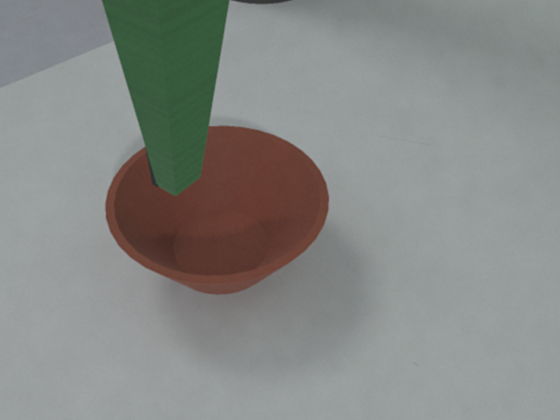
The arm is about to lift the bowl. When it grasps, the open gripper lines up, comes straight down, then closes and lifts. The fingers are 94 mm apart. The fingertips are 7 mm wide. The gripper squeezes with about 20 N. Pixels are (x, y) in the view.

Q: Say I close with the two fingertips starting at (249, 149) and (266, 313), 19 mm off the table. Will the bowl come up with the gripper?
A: Yes
